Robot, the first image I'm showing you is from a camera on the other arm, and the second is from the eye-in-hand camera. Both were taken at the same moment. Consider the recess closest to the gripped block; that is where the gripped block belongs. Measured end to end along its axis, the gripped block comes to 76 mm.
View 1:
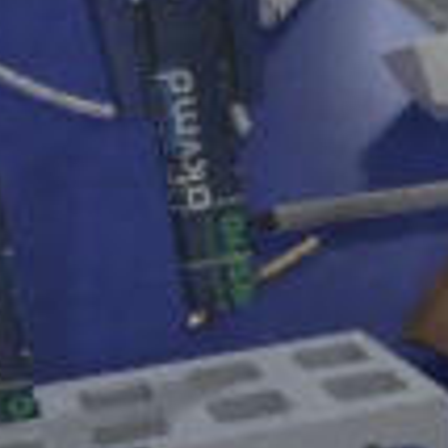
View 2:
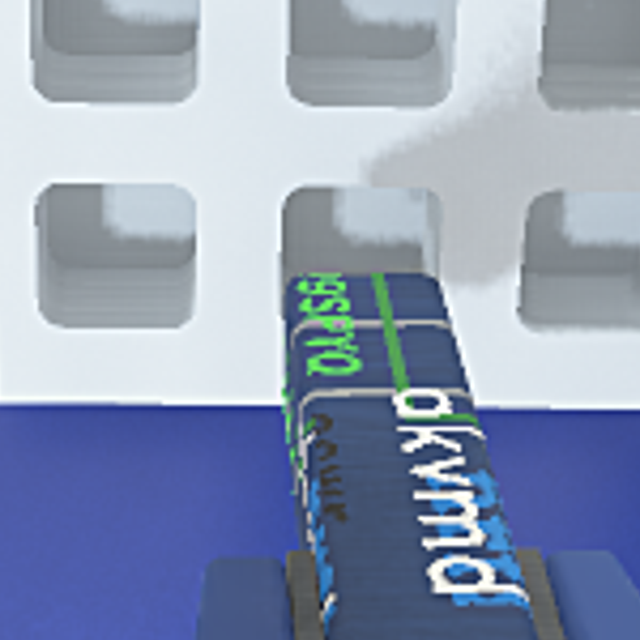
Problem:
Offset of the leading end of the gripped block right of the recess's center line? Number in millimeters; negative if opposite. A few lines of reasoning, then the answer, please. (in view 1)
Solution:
Tip at (219, 299), recess at (223, 375)
Gap along the axis ≈ 19.5 mm
Pushed straight in, it lands at (228, 373)
Its miss has a component of 4.8 px right
Scale that way ≈ 3.92 px/mm
Offset = 4.8 / 3.92 = 1.2 mm
=> 1.2
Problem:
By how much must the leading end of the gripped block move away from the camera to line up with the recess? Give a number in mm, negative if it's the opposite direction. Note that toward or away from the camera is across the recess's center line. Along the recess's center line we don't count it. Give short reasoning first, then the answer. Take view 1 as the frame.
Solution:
View 1: tip at (219, 299), recess at (223, 375)
View 2: tip at (360, 342), recess at (360, 260)
Let g be the gap along the axis, d the offset away from view 1's camera, and s the offset to the right in view 1
s ≈ 1.2 mm
In view 1 it looks 18.9 mm out along the axis: 0.96 g + 0.28 d = 18.9
In view 2 it looks 8.7 mm out along the axis: 0.44 g + 0.84 d - 0.33 s = 8.7
Solving: g = 19.5 mm, d = 0.6 mm
=> -0.6
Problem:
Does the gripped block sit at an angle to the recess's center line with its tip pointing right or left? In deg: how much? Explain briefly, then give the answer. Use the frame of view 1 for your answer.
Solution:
Tip at (219, 299)
50 mm back along its center line: (189, 102)
If it were straight, that would be at (192, 101)
The difference has a component of 3.5 px left
At about 4.1 px/mm, that's 3.5 / 4.1 = 0.9 mm
Its back end leans asin(0.9 / 50) = 1° that way, so its tip points right
=> 1° right
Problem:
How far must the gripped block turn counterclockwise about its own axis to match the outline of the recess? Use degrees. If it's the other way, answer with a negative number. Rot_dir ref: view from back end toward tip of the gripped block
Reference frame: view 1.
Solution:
-1
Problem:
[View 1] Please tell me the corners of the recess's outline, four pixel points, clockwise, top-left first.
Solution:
(181, 372), (250, 360), (267, 378), (194, 391)
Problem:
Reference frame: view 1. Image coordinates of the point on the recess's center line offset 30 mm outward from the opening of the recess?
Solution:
(208, 260)
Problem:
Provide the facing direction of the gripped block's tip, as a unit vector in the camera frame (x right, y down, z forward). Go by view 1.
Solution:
[0.16, 0.96, 0.25]
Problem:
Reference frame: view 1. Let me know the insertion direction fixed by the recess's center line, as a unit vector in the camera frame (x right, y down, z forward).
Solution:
[0.14, 0.96, 0.25]
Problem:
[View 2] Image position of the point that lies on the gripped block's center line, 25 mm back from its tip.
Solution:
(384, 465)
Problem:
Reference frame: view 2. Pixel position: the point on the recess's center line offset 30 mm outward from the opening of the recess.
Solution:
(381, 386)
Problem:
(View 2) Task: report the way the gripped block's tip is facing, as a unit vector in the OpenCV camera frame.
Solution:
[-0.01, -0.49, 0.87]
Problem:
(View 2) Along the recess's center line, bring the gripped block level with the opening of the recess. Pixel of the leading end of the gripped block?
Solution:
(348, 264)
